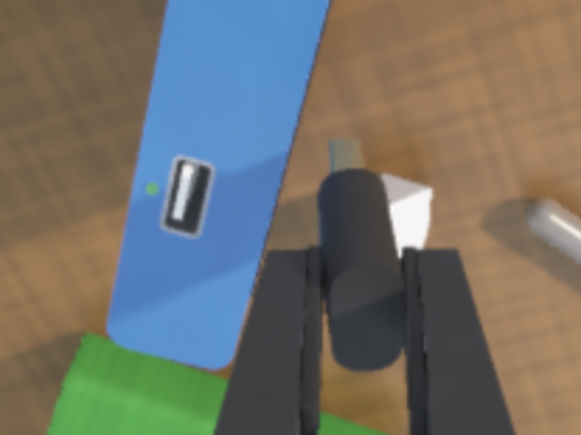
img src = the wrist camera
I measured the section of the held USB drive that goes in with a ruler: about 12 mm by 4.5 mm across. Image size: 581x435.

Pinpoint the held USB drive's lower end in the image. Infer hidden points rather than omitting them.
(344, 173)
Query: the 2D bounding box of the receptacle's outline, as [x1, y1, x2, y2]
[163, 158, 211, 235]
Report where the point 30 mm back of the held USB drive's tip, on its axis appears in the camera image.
(364, 299)
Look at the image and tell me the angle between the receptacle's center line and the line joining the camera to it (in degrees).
33°
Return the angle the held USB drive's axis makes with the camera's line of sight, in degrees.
33°
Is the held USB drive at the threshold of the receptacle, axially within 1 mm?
yes
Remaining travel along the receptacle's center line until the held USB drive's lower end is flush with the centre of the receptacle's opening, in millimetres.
0.8 mm
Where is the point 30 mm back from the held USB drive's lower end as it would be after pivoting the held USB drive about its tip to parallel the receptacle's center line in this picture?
(322, 290)
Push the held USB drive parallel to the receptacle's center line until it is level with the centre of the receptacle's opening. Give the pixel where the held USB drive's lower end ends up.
(345, 170)
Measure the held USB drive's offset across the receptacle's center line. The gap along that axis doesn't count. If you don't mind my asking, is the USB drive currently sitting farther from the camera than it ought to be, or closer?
closer
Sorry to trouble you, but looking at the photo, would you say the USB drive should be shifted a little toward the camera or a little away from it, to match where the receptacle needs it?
away
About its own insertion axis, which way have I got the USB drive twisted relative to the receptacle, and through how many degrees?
Counterclockwise, through 15 degrees.
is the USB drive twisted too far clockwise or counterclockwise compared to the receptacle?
counterclockwise
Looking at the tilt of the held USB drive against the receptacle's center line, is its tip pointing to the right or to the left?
left
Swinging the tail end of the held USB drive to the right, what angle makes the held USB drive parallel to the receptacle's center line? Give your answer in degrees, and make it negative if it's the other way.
-11
